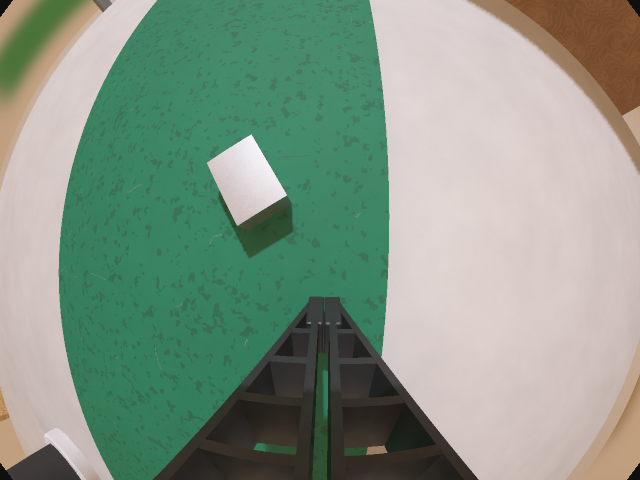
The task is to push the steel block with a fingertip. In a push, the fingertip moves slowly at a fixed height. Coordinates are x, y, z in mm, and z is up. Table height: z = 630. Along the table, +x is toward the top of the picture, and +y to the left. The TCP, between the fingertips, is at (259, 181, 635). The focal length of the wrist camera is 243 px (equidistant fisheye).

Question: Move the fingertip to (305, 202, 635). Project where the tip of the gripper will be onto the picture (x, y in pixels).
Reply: (274, 199)

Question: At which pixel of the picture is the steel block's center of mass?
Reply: (249, 182)

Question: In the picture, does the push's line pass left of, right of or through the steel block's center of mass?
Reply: Right of it

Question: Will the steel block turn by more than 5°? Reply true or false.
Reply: true
